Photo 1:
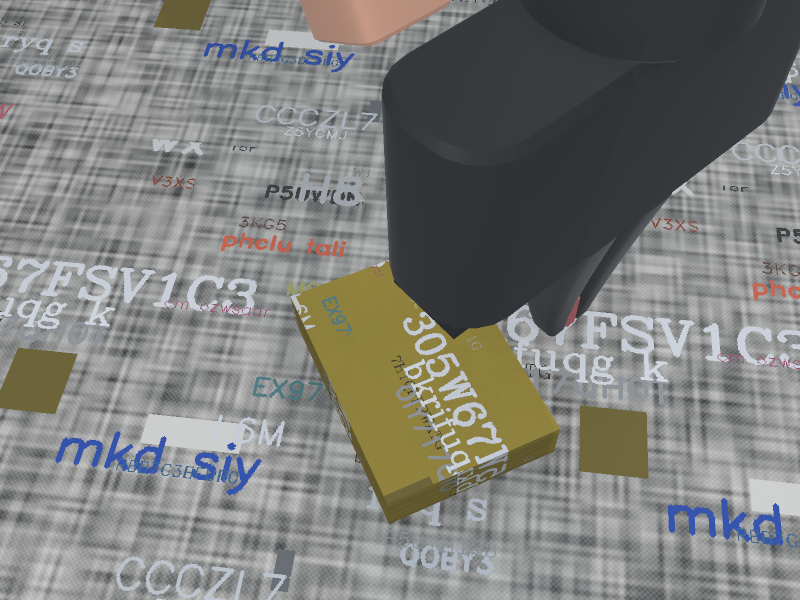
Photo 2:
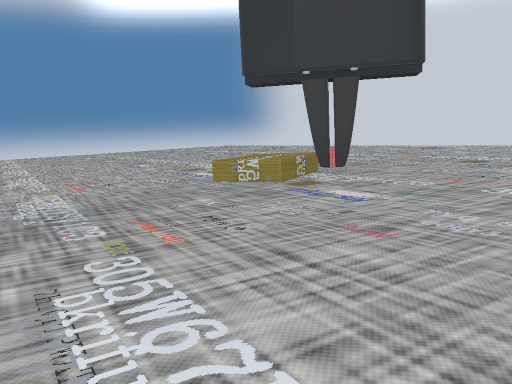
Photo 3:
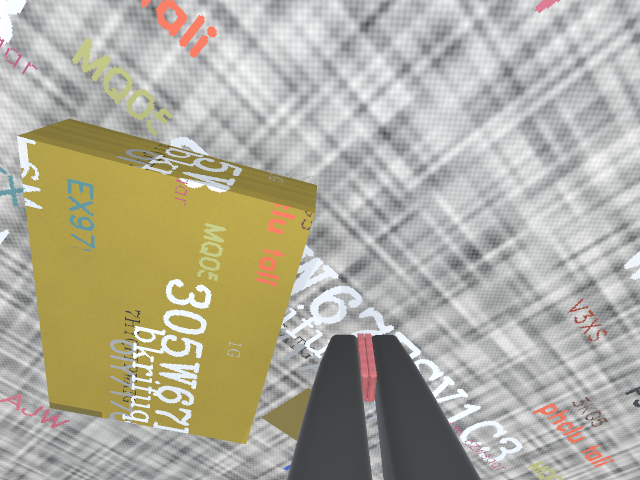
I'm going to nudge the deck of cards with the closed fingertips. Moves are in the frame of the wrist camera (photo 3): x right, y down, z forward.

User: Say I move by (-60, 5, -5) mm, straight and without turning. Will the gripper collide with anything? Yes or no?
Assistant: Yes

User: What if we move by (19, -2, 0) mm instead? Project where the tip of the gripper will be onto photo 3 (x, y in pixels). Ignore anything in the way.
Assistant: (430, 337)

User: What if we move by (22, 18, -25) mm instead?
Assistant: (476, 456)

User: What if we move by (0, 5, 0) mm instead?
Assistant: (364, 362)
